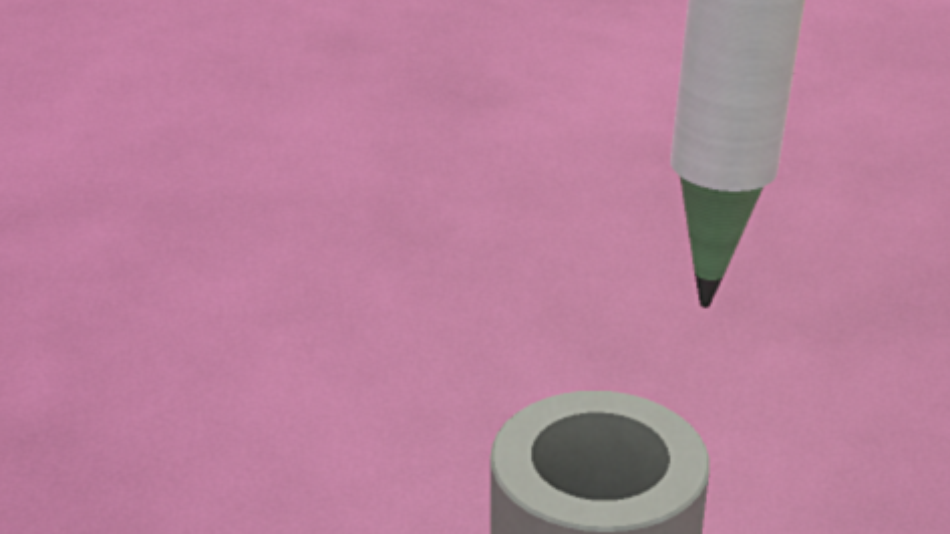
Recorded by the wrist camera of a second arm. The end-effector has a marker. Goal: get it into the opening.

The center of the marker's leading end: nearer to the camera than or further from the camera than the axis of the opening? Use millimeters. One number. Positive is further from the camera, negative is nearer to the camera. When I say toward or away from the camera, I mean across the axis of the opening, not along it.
4.7
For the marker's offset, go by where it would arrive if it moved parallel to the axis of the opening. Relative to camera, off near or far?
Far
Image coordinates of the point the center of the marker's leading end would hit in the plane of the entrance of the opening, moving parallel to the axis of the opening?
(690, 437)
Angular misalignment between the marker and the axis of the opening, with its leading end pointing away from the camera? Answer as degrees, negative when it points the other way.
-3
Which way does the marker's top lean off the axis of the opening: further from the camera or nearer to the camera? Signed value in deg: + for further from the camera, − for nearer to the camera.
3
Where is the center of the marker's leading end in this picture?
(704, 305)
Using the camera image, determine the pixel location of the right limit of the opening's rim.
(669, 461)
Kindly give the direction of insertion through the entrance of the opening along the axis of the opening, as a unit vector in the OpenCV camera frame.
[-0.05, 0.76, 0.65]
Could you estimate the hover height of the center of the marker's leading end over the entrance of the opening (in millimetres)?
18.8 mm
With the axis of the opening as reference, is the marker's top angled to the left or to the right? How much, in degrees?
Right, 1 deg
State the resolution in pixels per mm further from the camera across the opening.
5.5
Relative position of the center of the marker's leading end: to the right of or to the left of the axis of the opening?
Right
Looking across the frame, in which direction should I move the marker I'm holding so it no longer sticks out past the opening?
To the left.
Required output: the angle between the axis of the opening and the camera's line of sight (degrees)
51 deg
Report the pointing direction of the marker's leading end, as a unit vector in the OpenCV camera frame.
[-0.08, 0.79, 0.61]
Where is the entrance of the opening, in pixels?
(600, 455)
